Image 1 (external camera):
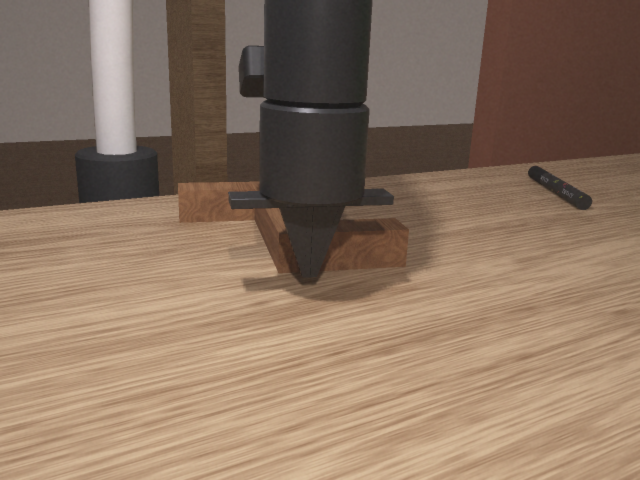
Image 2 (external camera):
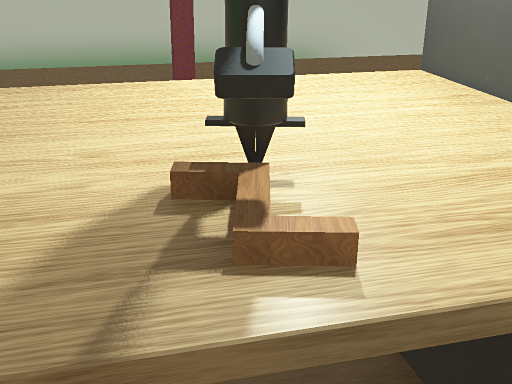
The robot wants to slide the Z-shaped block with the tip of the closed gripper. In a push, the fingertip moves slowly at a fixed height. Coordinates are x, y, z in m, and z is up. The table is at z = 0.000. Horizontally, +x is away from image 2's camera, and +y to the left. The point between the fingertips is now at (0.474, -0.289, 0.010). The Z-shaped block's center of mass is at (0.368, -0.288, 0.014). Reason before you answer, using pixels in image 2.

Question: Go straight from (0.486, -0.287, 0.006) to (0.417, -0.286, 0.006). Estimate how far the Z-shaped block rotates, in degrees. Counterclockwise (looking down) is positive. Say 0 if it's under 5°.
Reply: Center of mass: (253, 207)
Path: (252, 169) to (251, 194)
Looking along the push, its line passes 0.002 m right of the center of mass.
That leaves almost no lever to turn it.
Answer: 0
